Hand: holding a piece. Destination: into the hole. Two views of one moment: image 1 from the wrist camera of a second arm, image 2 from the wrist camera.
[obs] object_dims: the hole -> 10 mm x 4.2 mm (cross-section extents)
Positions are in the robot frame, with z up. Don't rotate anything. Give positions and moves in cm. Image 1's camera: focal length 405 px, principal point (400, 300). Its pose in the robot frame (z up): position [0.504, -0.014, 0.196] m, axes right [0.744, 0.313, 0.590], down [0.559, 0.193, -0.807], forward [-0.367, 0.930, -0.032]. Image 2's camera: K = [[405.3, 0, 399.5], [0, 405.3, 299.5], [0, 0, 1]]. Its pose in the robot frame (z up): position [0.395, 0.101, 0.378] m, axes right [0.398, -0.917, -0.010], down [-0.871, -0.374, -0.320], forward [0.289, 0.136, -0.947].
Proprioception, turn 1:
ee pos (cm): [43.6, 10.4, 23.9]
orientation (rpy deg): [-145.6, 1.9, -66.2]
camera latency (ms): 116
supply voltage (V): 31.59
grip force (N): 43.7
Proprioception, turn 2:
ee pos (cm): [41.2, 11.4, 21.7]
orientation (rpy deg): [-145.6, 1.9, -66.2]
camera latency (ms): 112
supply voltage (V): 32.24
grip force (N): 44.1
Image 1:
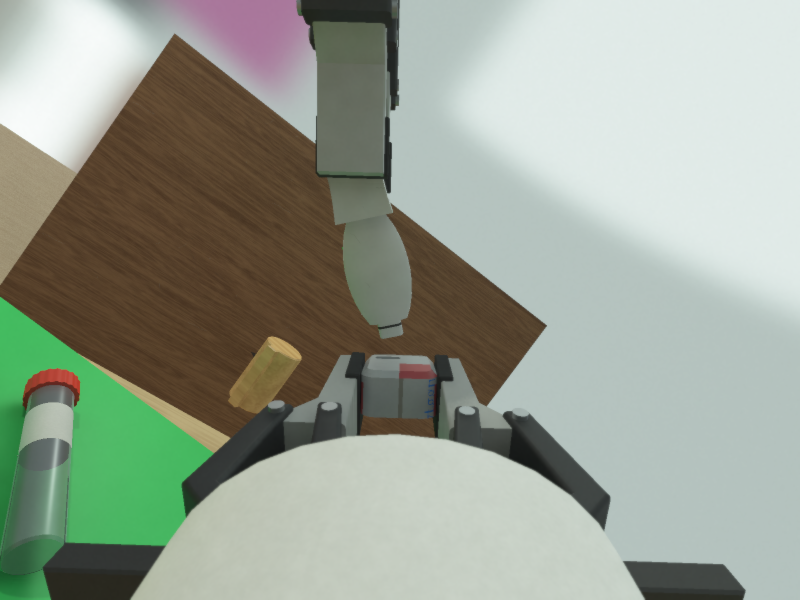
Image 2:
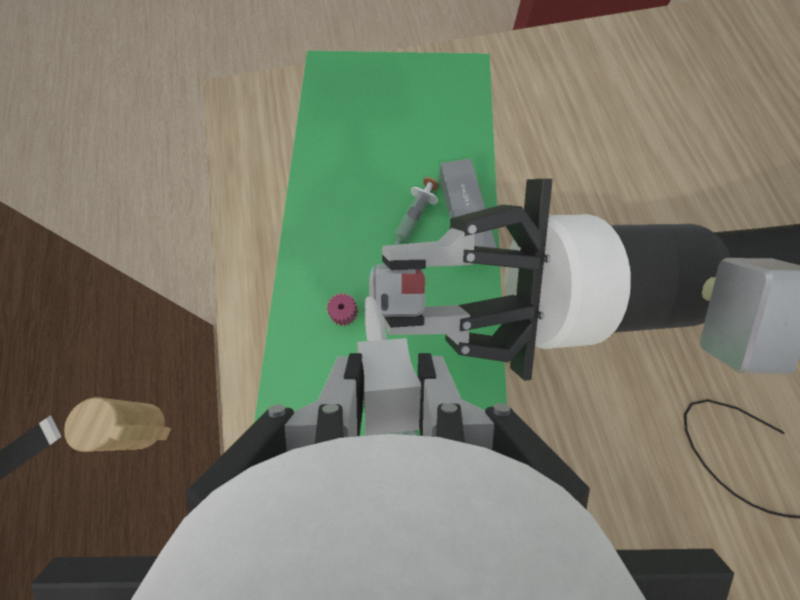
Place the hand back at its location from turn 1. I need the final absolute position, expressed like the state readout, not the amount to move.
[43.6, 10.4, 23.9]

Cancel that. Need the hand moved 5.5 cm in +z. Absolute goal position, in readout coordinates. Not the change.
[41.2, 11.4, 27.2]
